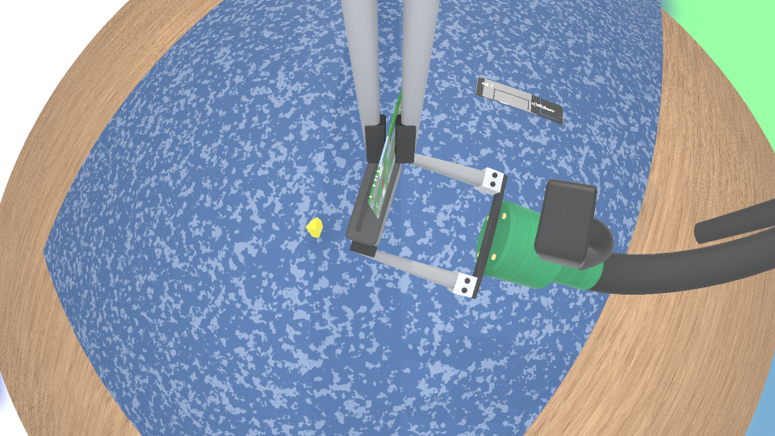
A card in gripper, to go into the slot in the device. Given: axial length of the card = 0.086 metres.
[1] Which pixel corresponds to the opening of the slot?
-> (369, 191)
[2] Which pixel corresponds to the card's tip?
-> (388, 180)
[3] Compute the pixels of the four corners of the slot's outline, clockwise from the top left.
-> (379, 154), (383, 155), (359, 230), (356, 229)
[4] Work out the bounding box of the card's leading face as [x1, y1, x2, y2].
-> [378, 145, 399, 216]
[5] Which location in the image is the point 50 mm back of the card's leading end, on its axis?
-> (388, 161)
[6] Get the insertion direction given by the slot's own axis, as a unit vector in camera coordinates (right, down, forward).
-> [0.01, 0.09, 1.00]
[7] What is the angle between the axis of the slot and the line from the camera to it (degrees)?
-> 11 deg
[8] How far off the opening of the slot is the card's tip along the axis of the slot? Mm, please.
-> Can't tell exactly when looking along the axis: about 0 to 14 mm. A side view would settle it.
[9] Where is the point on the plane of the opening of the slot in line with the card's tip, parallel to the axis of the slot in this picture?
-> (388, 181)
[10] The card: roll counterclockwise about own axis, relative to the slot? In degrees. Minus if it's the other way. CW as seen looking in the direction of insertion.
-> 1
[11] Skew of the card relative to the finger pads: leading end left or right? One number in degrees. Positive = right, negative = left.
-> 0
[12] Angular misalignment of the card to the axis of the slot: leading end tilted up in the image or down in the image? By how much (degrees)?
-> up, 1 deg
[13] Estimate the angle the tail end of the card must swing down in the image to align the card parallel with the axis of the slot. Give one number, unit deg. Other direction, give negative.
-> -1
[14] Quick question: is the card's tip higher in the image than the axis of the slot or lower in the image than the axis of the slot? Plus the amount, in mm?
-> higher, 7.2 mm
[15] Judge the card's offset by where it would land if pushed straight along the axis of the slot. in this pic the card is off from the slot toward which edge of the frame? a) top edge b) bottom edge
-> a
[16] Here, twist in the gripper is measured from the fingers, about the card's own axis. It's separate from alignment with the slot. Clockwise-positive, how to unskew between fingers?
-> -15°
